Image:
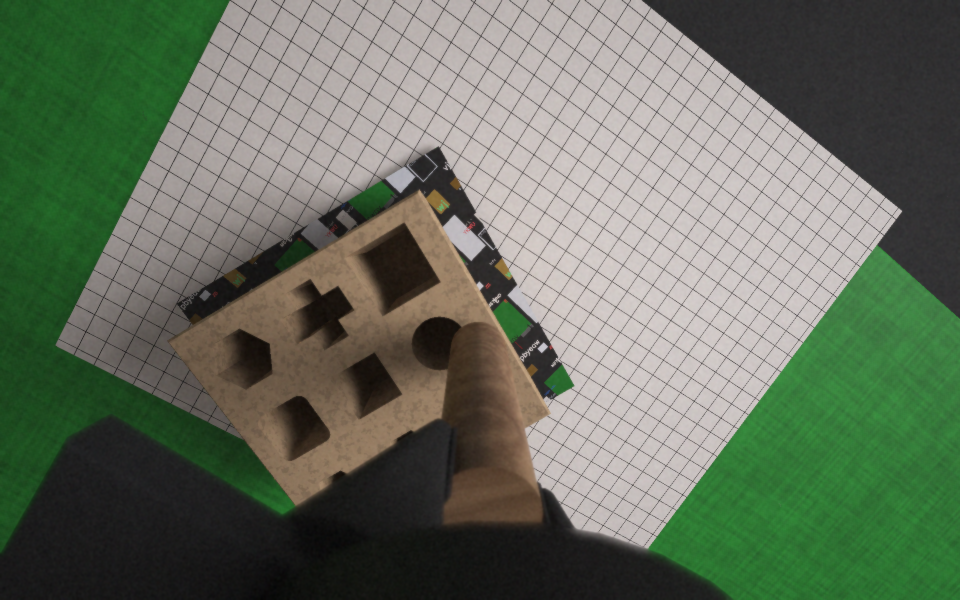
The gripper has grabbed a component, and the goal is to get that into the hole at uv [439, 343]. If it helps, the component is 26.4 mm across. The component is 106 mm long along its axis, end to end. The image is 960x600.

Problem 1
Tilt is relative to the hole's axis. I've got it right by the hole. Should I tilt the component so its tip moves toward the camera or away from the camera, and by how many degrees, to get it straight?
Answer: Tip away from the camera, 5°
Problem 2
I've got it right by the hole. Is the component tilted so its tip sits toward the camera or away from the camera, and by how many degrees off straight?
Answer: Tip toward the camera, 5°
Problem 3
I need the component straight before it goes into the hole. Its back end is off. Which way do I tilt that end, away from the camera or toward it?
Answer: Toward the camera.
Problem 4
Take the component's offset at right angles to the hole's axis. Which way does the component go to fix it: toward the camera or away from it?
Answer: Toward the camera, 1.5 mm.
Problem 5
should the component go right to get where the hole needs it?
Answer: no
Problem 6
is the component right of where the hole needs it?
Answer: yes
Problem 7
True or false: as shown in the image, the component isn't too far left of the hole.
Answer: True
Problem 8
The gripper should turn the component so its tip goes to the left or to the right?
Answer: So the tip goes to the left.
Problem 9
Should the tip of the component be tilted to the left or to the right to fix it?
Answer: The tip should be tilted to the left.
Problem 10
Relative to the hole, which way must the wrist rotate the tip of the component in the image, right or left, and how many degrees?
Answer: Left, 3 degrees
